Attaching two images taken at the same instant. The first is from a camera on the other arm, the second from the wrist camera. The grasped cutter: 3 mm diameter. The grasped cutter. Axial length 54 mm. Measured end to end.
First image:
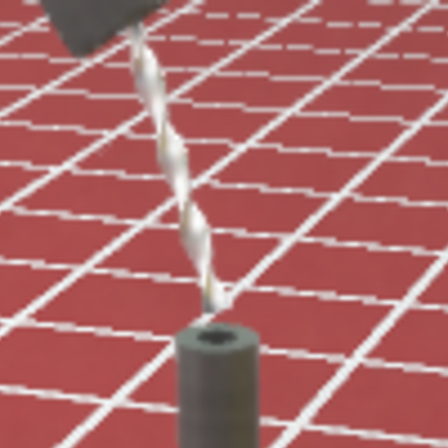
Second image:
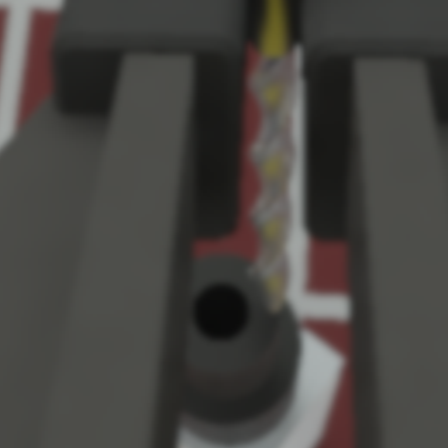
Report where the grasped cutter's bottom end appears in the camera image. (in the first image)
[217, 310]
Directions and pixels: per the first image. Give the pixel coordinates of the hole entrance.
[217, 337]
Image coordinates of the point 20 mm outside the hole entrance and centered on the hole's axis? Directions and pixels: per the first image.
[214, 134]
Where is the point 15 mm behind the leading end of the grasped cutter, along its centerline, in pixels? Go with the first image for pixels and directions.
[173, 164]
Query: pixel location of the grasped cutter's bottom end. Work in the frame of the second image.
[269, 294]
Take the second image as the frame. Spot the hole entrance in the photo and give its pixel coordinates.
[220, 311]
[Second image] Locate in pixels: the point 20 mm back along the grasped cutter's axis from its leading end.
[272, 138]
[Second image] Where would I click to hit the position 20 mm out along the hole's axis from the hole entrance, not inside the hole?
[211, 250]
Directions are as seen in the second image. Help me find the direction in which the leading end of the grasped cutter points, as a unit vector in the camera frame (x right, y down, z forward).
[-0.01, 0.66, 0.75]
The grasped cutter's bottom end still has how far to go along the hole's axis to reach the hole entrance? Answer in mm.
1.6 mm
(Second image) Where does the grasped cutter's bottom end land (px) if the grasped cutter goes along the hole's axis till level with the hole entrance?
[269, 298]
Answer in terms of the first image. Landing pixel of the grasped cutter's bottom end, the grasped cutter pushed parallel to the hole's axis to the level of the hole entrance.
[217, 325]
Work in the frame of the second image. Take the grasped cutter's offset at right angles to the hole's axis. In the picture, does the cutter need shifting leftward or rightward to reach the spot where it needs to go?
It needs shifting leftward.
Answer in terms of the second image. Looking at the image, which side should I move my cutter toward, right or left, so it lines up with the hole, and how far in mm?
Left, 3.6 mm
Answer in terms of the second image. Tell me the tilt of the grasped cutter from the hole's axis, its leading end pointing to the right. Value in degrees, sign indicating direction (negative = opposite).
0
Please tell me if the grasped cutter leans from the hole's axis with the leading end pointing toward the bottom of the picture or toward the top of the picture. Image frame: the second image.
down
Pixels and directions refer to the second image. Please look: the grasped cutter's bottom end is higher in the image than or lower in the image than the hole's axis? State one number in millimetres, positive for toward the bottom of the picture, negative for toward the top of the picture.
-1.0
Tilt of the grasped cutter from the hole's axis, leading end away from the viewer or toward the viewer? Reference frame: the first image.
toward
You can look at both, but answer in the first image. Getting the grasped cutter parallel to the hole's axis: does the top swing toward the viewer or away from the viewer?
toward
